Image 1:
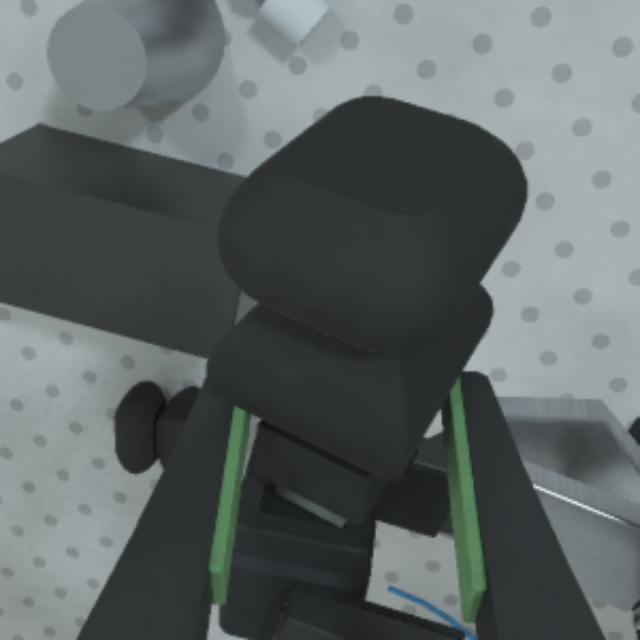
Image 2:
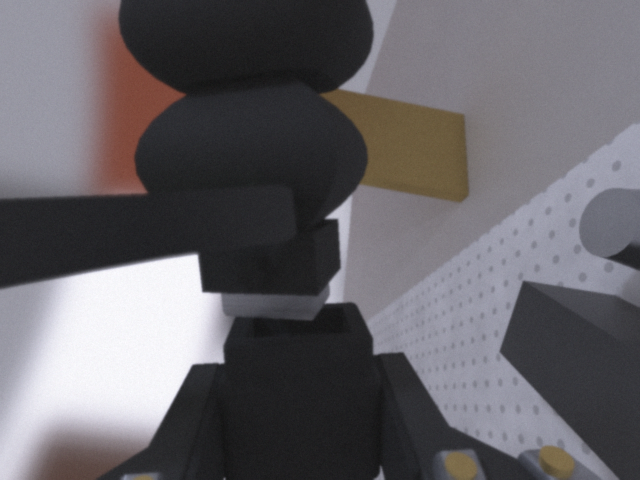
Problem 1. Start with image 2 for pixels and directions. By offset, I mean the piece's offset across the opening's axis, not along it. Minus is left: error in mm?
-4.1 mm
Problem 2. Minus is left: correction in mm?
4.1 mm
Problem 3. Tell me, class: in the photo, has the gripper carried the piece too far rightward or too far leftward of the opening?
It has carried it too far leftward.
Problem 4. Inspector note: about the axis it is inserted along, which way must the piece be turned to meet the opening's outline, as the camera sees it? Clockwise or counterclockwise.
counterclockwise
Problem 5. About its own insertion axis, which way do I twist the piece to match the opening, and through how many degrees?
Counterclockwise, through 19 degrees.
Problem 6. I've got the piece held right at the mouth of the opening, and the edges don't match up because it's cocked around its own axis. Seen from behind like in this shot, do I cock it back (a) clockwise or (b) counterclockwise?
b
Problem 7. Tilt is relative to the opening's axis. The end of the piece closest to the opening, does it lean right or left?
It leans right.
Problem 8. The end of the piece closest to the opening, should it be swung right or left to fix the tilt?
It should be swung left.
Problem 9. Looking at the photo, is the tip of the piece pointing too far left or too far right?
It's pointing too far right.
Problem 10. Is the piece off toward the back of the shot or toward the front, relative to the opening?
Toward the front
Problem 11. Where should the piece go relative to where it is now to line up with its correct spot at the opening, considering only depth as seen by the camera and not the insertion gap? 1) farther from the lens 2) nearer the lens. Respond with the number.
1
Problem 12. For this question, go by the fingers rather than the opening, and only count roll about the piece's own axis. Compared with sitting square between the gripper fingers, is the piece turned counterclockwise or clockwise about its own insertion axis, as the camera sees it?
Clockwise
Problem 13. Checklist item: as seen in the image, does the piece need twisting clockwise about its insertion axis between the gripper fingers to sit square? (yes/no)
No
